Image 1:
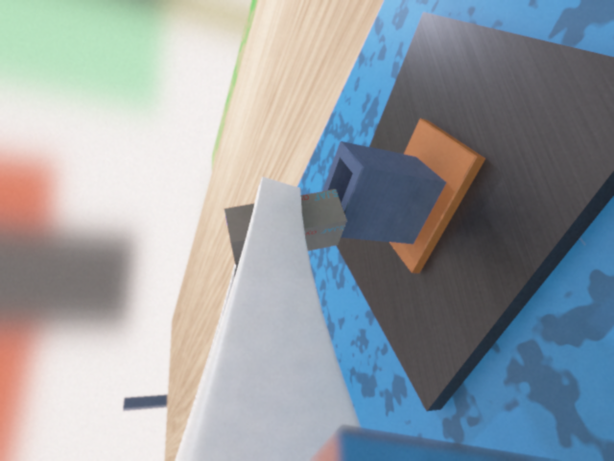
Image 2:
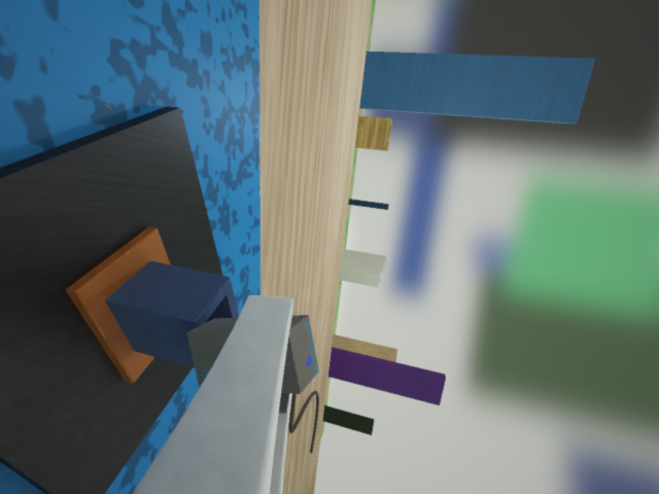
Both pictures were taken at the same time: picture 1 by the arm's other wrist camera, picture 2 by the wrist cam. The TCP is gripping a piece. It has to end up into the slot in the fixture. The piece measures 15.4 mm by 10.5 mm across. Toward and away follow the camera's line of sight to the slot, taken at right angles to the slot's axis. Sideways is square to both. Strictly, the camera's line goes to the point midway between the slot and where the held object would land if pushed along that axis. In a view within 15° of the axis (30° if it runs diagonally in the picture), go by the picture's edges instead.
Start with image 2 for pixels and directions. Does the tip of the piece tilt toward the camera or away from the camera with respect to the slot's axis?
away

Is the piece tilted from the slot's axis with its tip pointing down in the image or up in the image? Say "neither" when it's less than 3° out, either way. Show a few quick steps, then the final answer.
Tip at (206, 351)
30 mm back along its center line: (299, 352)
If it were straight, that would be at (307, 377)
The difference has a component of 23.1 px up in the image
At about 4.19 px/mm, that's 23.1 / 4.19 = 5.5 mm
Its rear end leans asin(5.5 / 30) = 11° that way, so its tip points down in the image
So: down

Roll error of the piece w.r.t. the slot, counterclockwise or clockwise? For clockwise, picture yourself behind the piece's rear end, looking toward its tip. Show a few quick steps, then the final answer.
Across its tip, its midline runs from (201, 325) to (212, 376)
Matched to the slot, that would run from (192, 332) to (219, 368)
So it's rolled about 26° clockwise
So: clockwise

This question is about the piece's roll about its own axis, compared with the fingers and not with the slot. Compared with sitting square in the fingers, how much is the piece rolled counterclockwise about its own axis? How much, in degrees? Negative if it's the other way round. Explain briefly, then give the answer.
Across its tip, its midline runs from (201, 325) to (212, 376)
Square in the fingers, that would run from (194, 329) to (217, 371)
So it's rolled about 18° clockwise
So: -18

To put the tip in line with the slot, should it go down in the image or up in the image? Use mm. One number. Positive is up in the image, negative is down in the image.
+8.2

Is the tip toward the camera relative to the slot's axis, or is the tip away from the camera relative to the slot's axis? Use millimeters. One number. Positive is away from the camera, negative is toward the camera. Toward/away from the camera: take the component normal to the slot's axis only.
-9.8
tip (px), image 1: (337, 218)
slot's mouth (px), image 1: (337, 188)
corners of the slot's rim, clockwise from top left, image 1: (339, 157), (352, 173), (334, 219), (323, 201)
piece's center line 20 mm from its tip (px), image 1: (270, 230)
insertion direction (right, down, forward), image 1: [0.92, 0.09, 0.39]
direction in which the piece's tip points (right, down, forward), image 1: [0.96, -0.19, 0.19]
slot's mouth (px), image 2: (222, 325)
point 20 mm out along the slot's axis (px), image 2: (280, 339)
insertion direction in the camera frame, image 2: [-0.96, -0.16, 0.22]
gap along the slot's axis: 3.2 mm
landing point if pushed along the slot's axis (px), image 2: (196, 348)
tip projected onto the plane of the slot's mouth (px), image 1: (346, 219)

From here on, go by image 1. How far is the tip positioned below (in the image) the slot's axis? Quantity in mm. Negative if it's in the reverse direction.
+9.1
